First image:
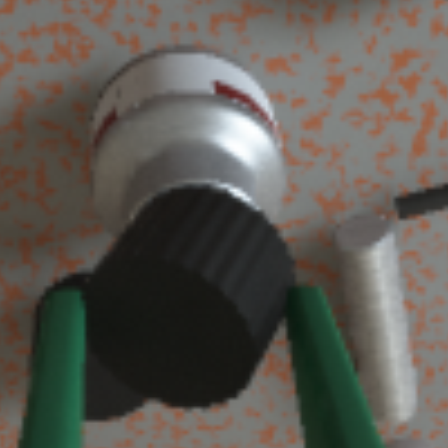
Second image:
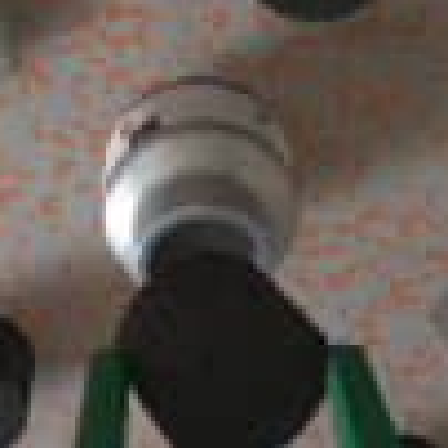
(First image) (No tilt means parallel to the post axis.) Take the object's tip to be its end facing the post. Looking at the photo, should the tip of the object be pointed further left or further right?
It should be pointed further left.
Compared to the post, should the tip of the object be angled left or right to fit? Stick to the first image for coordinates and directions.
Left.
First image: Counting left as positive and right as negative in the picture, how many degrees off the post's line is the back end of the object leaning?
25°
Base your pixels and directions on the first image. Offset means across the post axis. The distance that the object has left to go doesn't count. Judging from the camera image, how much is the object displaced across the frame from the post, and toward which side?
2.6 mm toward the right
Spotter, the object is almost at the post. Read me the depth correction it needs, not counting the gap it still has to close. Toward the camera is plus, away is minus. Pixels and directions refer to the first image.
-3.8 mm
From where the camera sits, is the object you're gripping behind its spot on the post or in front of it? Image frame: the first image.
In front
